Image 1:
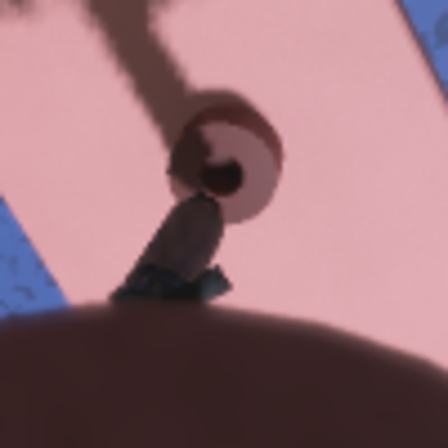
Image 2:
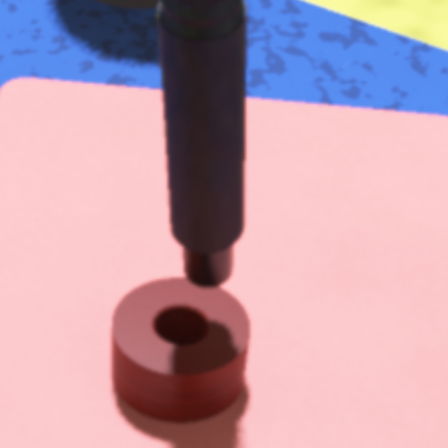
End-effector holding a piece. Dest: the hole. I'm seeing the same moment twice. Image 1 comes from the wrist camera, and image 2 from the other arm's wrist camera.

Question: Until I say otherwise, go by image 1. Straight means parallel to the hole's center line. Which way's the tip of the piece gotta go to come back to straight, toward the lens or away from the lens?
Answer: Toward
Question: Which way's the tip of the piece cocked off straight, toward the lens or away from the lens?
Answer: Away
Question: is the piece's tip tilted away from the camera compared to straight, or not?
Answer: yes
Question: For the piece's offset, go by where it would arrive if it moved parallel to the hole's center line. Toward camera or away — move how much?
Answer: 3.2 mm toward the camera.
